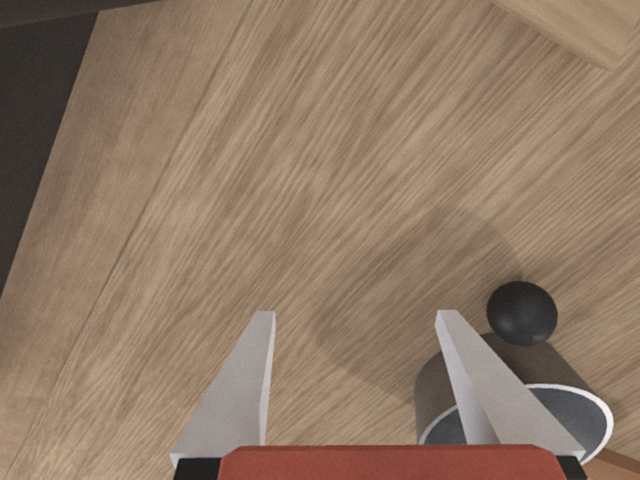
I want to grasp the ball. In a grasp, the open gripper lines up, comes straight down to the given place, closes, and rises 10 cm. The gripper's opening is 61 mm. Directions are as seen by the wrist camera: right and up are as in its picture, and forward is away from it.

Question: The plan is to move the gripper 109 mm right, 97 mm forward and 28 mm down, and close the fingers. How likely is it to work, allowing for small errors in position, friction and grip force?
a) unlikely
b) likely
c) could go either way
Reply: c

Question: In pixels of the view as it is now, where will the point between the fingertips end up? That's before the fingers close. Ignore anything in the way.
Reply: [517, 332]

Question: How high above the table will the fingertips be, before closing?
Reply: 28 mm

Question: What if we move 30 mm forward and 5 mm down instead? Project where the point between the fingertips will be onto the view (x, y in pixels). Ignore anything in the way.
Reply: [350, 315]

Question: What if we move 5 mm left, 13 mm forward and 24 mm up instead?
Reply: [340, 251]

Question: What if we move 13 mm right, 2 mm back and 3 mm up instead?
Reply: [390, 309]

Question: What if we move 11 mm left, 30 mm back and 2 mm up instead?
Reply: [327, 328]
